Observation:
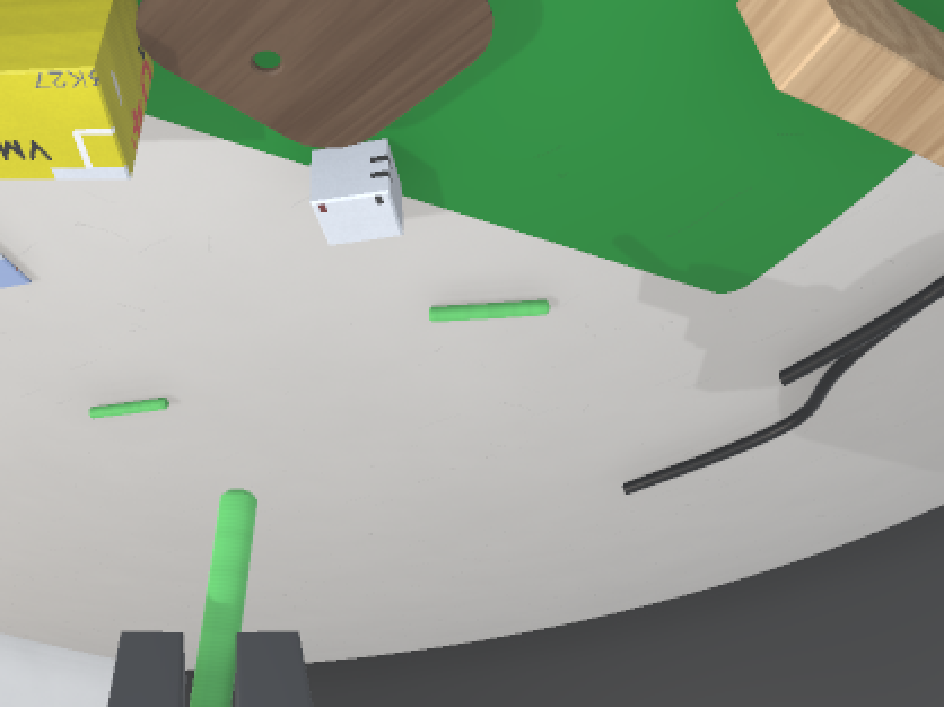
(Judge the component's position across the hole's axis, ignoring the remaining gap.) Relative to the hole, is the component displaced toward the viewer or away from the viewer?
Toward the viewer
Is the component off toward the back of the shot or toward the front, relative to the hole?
Toward the front
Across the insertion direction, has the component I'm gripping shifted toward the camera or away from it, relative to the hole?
It has shifted toward the camera.
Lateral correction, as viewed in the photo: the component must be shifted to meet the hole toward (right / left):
Left
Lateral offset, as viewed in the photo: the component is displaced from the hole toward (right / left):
Right
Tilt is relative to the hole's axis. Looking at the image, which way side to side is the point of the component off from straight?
Right
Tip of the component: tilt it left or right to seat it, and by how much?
Left by 2.0°
